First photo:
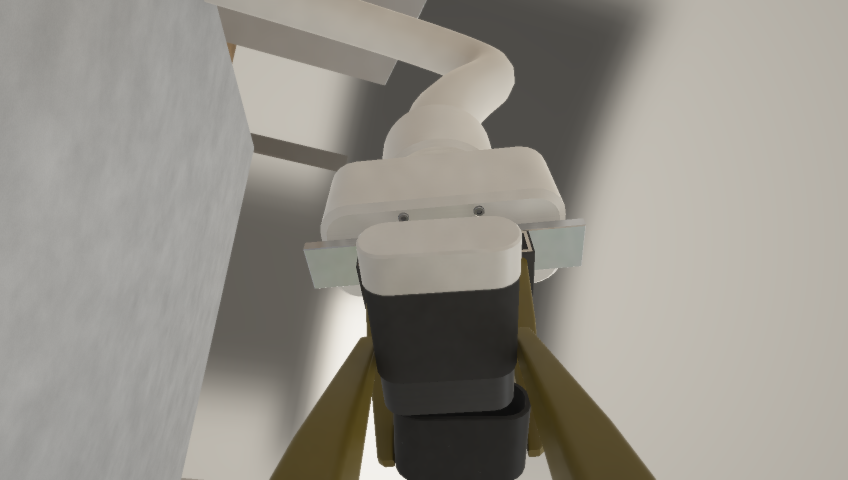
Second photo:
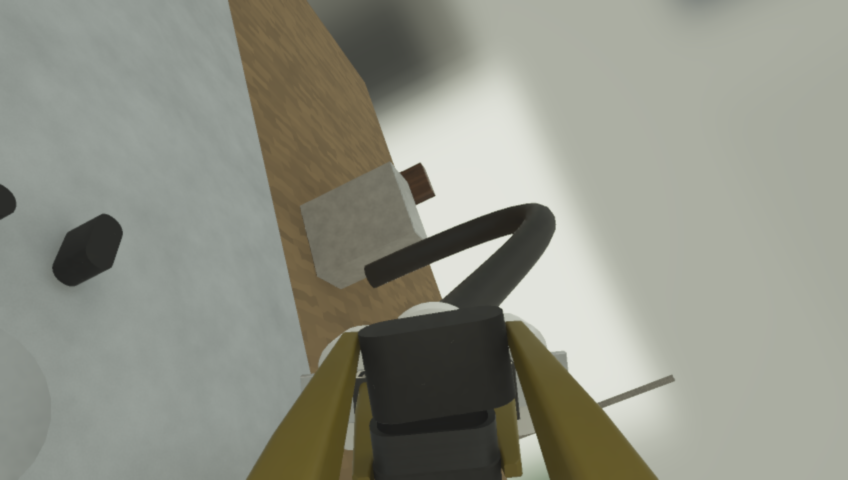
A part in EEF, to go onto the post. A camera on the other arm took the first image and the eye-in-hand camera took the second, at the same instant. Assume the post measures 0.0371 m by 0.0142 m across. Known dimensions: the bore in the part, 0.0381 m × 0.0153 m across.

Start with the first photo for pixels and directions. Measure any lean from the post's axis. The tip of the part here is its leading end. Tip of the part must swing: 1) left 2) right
1
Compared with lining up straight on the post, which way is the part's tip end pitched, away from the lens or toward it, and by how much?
Away from the lens, 9°
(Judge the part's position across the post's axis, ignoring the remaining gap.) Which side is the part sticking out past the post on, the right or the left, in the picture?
right
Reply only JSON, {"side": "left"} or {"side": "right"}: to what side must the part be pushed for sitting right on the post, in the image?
{"side": "left"}
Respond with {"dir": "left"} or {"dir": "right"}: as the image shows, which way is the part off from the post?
{"dir": "right"}
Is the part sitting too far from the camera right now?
Yes
